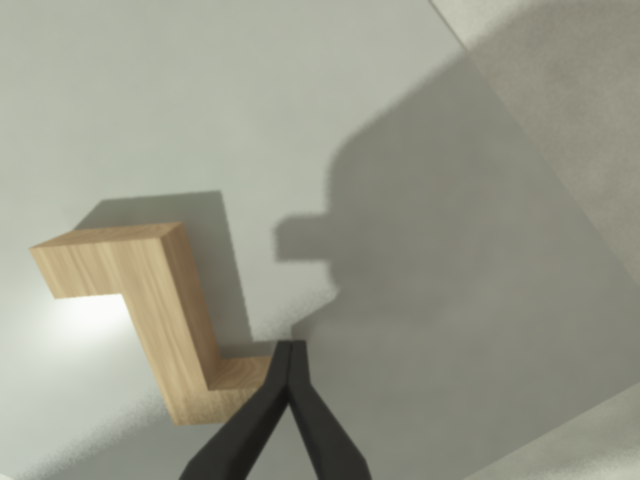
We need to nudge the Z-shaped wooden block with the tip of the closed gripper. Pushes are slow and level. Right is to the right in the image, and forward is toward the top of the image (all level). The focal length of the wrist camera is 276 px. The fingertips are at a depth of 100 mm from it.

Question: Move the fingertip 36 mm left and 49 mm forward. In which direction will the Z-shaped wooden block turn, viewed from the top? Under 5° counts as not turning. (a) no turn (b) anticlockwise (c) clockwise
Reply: b
